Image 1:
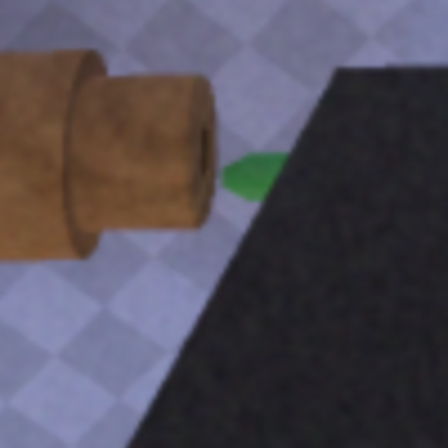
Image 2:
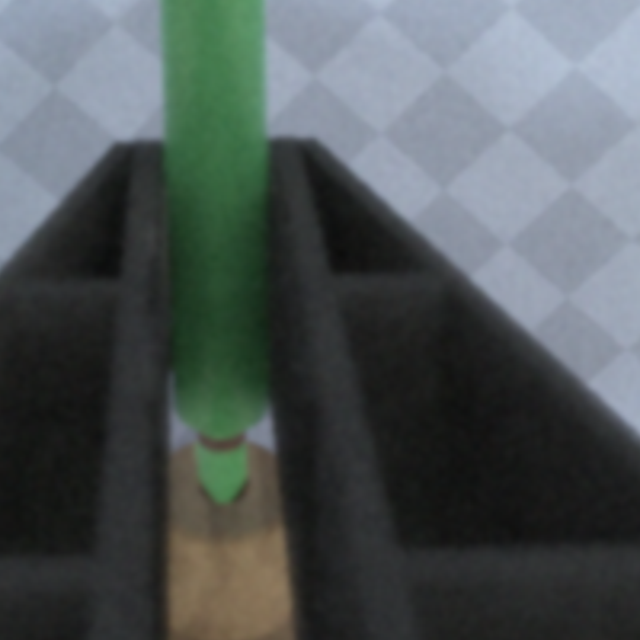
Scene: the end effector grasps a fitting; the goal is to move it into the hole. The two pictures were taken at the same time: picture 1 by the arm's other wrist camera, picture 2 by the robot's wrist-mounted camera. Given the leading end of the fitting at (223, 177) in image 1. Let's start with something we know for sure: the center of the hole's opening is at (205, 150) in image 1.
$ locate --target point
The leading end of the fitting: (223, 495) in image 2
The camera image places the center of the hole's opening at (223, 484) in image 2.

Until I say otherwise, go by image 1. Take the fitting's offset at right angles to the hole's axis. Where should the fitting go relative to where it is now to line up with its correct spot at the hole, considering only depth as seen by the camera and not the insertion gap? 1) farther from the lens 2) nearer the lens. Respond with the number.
1
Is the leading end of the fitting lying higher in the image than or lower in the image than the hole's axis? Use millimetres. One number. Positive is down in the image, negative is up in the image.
2
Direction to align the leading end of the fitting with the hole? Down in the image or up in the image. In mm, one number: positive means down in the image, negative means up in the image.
-2
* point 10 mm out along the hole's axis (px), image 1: (334, 147)
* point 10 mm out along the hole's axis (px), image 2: (222, 368)
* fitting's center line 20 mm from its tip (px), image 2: (217, 253)
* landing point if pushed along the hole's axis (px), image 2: (223, 517)
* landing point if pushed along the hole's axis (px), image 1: (197, 177)
